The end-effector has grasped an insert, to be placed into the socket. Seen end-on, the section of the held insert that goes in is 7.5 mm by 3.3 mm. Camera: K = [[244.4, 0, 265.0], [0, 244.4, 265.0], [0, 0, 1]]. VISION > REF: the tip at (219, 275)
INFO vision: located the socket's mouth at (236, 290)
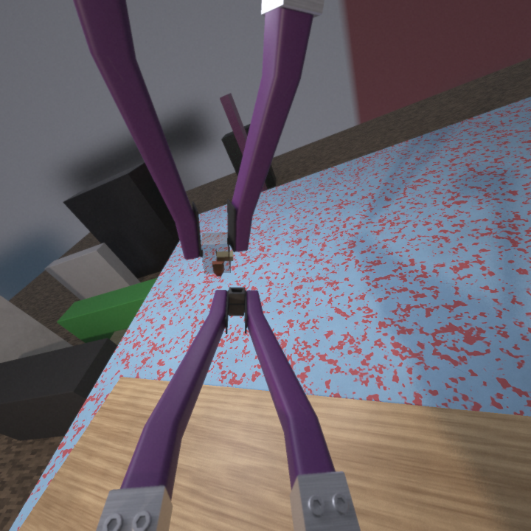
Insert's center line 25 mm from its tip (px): (215, 244)
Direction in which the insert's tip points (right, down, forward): [-0.02, 0.79, 0.61]
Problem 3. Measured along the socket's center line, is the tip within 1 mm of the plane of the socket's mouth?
No
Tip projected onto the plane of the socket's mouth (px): (219, 286)
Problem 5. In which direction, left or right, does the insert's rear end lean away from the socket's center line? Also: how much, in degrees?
Left, 4°
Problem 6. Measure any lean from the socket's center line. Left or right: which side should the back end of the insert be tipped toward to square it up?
Right
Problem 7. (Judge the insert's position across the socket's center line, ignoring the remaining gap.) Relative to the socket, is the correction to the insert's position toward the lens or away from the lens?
Toward the lens
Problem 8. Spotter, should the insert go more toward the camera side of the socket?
Yes
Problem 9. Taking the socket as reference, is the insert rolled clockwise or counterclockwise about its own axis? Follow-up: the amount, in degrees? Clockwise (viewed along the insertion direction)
Unclear from this view: probably between 6° clockwise and 25° counterclockwise. A closer look or another angle would help.
